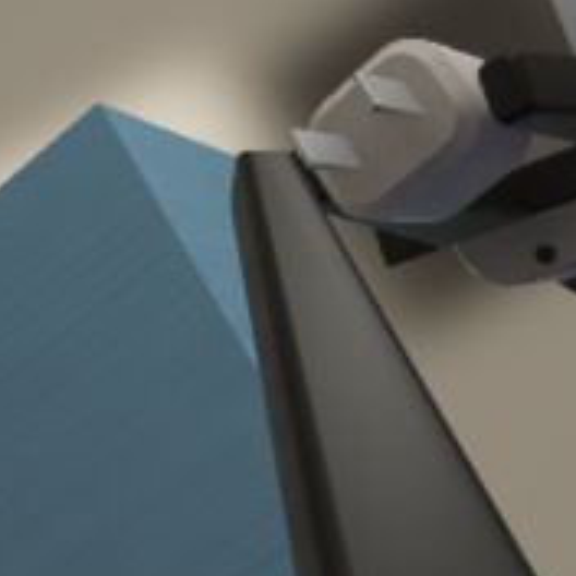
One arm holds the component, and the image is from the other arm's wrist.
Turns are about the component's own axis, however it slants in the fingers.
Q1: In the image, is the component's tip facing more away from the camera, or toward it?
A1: Toward

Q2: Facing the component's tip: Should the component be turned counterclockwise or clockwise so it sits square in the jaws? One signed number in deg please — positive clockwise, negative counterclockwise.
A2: 17
